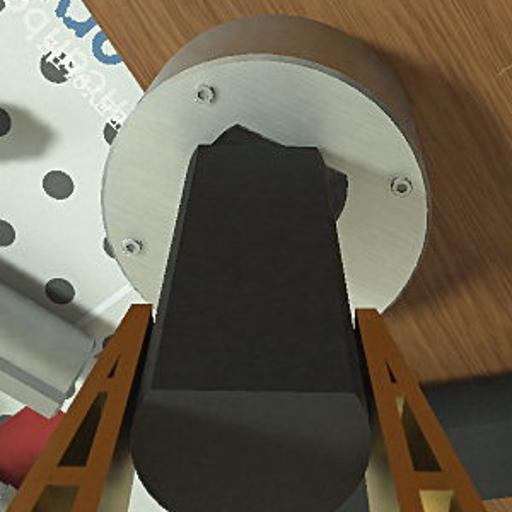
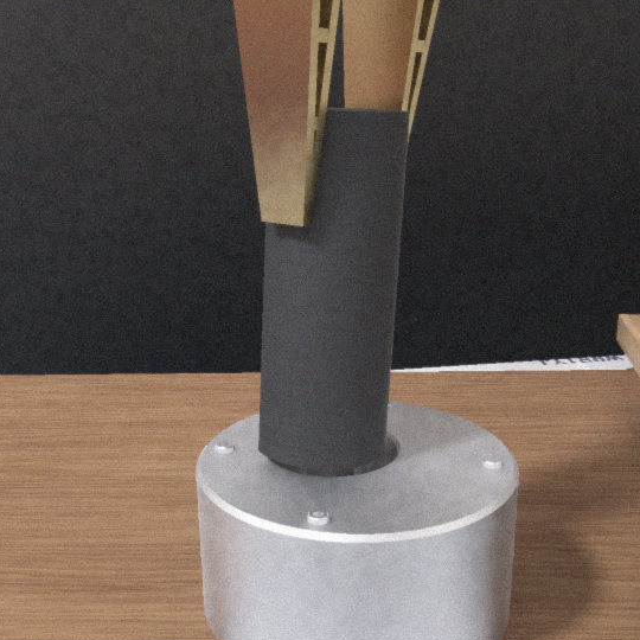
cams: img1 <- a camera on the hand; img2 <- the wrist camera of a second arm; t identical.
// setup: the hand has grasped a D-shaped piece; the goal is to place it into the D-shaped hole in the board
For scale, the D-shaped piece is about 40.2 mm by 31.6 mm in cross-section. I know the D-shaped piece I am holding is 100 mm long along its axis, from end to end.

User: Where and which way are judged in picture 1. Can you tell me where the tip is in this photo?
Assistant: (257, 182)

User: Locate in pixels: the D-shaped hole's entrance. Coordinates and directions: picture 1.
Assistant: (273, 185)

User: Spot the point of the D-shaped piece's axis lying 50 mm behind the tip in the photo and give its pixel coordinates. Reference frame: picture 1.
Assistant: (254, 280)

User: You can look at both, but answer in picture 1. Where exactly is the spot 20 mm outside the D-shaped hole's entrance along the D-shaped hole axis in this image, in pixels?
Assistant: (267, 218)

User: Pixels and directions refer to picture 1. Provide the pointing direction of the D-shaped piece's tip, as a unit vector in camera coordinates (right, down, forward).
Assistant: [-0.01, -0.35, 0.94]

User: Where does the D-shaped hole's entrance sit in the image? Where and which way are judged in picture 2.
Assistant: (331, 446)

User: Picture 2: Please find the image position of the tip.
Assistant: (319, 444)

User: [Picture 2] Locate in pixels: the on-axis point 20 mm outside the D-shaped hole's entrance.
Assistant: (331, 386)

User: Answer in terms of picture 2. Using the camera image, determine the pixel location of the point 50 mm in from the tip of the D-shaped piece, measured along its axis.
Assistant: (328, 285)

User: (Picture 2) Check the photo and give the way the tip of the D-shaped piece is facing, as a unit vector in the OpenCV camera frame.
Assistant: [-0.03, 0.96, 0.29]

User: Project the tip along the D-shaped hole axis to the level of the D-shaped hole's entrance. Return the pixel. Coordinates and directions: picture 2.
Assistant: (319, 450)

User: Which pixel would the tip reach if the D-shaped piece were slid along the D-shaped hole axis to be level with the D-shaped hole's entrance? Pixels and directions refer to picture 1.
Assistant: (257, 179)

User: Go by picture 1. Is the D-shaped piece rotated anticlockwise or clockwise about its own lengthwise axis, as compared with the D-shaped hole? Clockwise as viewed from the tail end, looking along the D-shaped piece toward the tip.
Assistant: Anticlockwise

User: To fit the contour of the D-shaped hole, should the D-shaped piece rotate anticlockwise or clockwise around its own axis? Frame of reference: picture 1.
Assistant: Clockwise

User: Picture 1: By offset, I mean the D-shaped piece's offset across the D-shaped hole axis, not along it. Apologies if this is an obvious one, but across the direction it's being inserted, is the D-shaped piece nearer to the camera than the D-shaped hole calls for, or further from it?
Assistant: nearer

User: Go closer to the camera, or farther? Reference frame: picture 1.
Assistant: Farther.

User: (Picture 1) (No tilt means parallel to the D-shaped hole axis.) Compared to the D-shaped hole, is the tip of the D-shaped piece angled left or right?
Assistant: Left.

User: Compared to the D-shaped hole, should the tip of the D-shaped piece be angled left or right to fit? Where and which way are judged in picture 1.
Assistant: Right.

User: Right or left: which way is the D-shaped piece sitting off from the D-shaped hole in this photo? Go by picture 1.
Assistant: left
